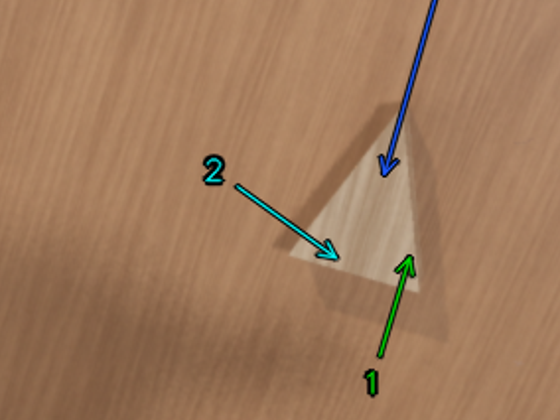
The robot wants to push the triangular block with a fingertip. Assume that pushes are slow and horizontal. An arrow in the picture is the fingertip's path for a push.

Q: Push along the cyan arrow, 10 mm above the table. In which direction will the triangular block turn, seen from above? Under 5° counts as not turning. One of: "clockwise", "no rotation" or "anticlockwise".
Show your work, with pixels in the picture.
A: The push goes from (237, 186) to (335, 257).
In the picture, it goes mostly right.
The center of mass is at (373, 213).
The push's line passes below the center of mass.
Pushing right, below the center of mass, turns it counterclockwise.
Answer: anticlockwise
